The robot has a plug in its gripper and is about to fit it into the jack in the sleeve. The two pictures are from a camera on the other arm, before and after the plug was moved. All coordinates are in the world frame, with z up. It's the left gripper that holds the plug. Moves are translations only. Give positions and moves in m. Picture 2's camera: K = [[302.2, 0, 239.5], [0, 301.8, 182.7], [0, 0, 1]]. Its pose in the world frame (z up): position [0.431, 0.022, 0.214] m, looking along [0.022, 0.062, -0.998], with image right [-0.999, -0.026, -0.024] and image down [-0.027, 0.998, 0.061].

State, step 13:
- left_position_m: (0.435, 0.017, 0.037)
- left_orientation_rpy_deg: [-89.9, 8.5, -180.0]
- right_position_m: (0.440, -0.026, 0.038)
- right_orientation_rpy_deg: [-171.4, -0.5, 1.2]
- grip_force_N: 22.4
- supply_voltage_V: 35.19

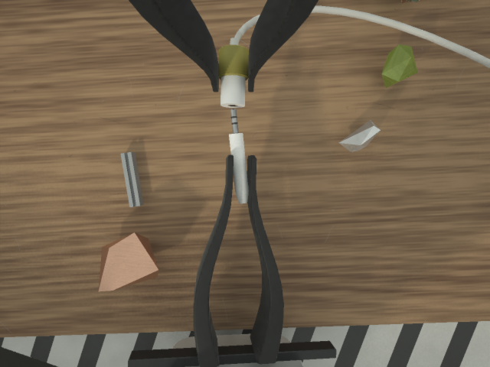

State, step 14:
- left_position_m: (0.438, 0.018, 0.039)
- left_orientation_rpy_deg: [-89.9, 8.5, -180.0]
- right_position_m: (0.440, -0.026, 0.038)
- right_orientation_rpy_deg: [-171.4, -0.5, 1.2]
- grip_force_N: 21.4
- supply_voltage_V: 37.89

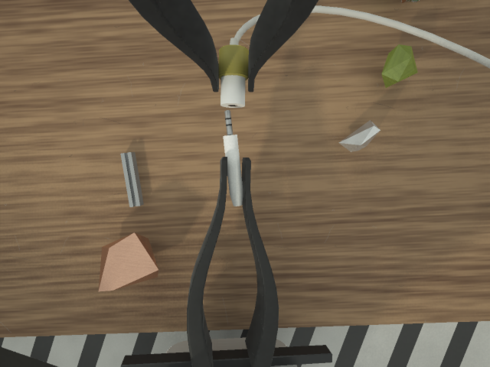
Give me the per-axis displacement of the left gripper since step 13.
(0.003, 0.001, 0.002)
